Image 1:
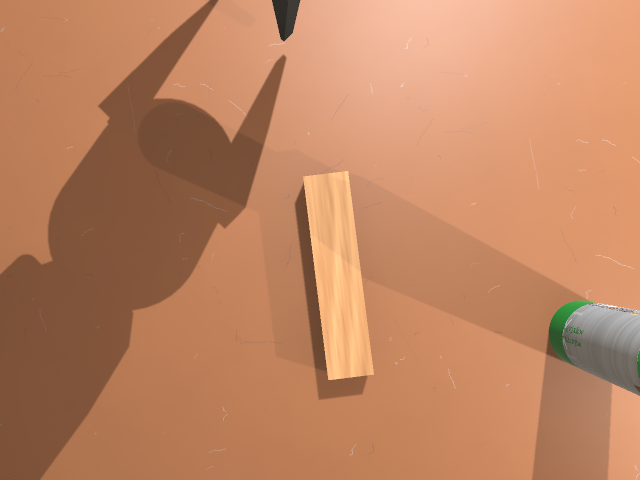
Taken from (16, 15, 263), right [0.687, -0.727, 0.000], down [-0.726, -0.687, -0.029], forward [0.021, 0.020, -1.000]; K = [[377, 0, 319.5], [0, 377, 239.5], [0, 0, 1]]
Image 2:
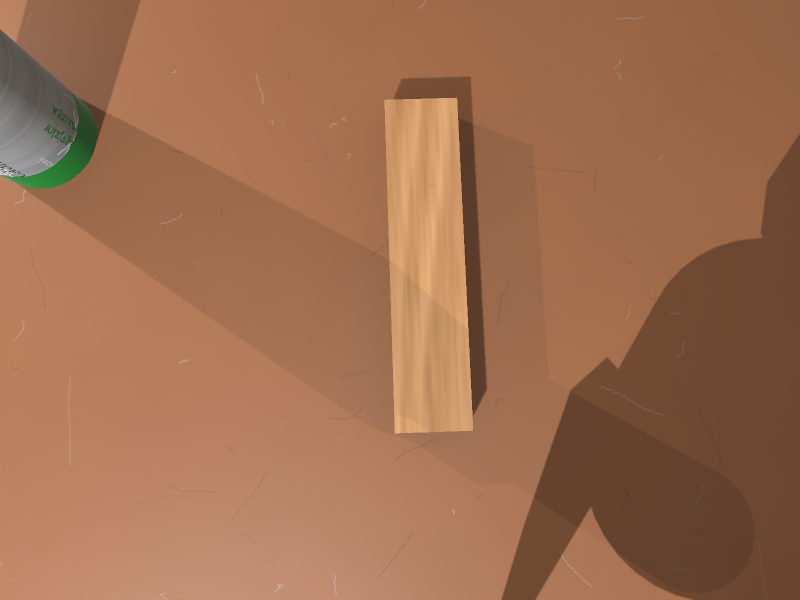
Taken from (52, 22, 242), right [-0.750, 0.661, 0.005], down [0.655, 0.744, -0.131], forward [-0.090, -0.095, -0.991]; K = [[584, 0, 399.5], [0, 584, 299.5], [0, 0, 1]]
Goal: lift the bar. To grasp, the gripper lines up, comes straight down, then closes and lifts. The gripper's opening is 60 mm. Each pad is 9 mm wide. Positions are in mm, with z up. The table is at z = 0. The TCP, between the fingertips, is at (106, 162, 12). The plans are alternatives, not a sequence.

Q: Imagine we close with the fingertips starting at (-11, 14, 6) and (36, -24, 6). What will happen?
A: It's held firmly, and lifts cleanly.

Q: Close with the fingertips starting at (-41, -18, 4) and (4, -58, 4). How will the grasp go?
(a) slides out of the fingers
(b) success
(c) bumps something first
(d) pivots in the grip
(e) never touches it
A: b

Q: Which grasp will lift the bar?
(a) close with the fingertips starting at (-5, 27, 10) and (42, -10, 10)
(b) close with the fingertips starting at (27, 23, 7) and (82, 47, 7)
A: (a)

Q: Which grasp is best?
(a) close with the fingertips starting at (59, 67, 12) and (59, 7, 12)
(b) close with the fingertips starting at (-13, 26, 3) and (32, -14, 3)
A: (b)

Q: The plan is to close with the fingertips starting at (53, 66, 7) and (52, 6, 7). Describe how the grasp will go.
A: It slips out as the fingers close.

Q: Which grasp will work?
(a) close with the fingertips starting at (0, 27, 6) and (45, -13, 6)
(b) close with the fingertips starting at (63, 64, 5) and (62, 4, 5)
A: (a)
